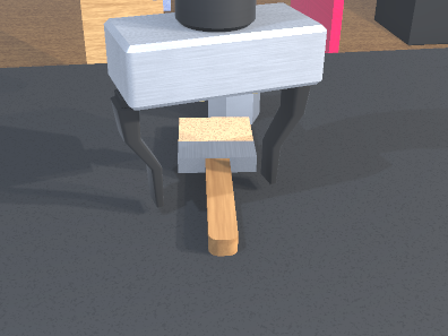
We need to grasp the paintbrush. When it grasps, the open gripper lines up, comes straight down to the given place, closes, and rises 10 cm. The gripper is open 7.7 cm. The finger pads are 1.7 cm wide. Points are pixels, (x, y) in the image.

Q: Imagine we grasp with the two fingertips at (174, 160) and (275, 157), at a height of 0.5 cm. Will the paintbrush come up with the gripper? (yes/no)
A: yes
